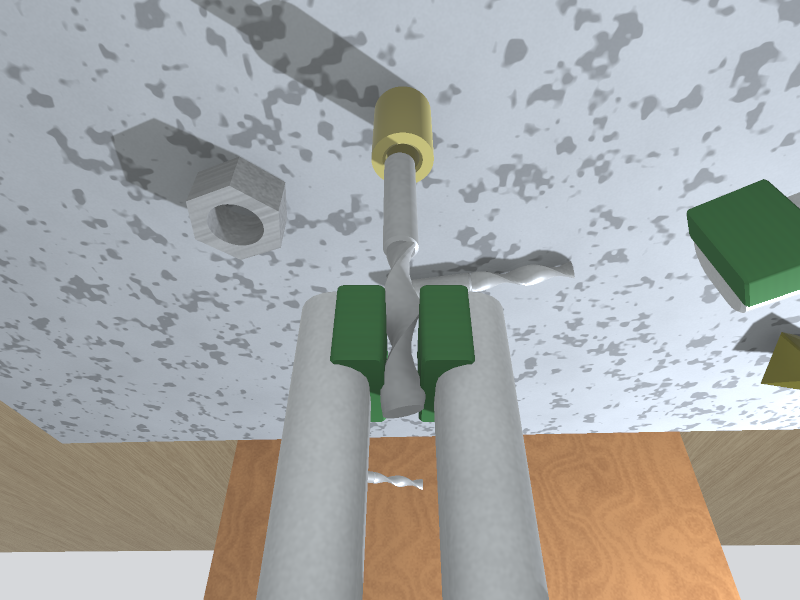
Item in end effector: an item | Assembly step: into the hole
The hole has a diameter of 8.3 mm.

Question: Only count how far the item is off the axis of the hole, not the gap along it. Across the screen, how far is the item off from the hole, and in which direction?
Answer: 0.7 mm to the left
